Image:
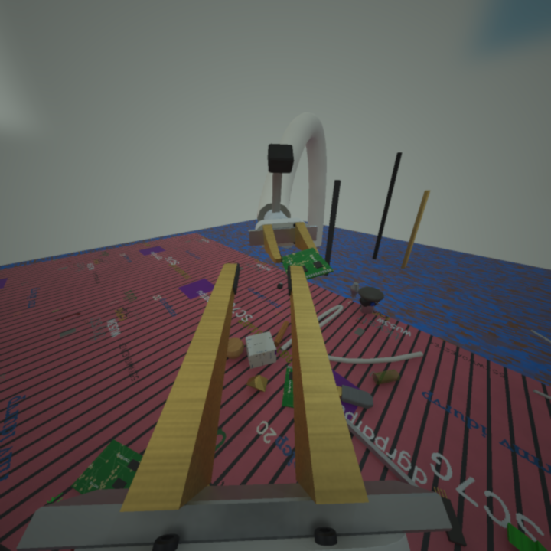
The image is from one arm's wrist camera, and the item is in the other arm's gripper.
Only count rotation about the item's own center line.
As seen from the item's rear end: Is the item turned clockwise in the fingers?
yes
